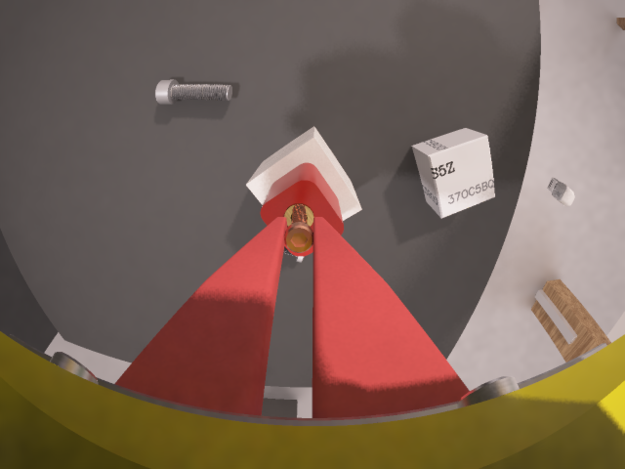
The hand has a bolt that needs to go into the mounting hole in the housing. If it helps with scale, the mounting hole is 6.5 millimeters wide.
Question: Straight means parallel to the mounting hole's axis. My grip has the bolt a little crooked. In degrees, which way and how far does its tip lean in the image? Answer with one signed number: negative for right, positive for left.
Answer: 2°
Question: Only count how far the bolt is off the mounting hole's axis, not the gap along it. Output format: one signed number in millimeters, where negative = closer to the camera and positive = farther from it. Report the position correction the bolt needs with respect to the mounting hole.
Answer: 4.8
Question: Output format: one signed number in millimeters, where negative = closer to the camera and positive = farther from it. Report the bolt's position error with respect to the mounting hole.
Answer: -4.8
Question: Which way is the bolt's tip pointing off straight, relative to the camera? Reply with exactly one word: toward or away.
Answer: away
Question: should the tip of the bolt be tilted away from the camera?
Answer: no
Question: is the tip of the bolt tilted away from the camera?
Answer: yes
